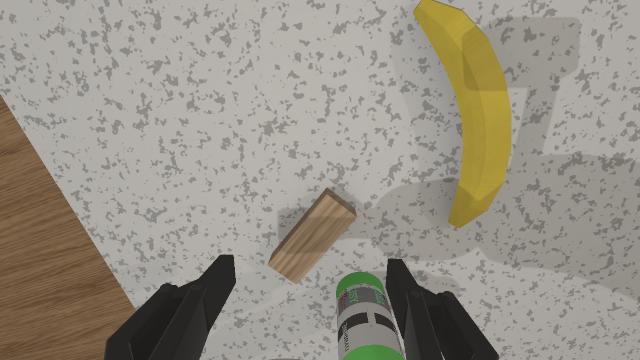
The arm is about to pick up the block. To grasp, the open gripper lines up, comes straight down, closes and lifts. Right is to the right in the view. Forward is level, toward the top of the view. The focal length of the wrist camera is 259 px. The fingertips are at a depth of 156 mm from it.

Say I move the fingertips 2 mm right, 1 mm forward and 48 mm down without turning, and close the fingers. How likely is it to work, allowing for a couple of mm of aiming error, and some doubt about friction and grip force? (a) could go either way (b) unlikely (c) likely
c

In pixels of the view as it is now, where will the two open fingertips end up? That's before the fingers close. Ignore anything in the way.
[258, 232] and [375, 234]

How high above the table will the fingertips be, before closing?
3 mm

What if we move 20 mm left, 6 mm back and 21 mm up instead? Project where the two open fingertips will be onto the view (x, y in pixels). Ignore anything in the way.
[184, 302] and [355, 307]

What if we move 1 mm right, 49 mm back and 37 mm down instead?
[257, 295] and [373, 298]

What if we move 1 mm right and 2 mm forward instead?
[236, 265] and [388, 269]
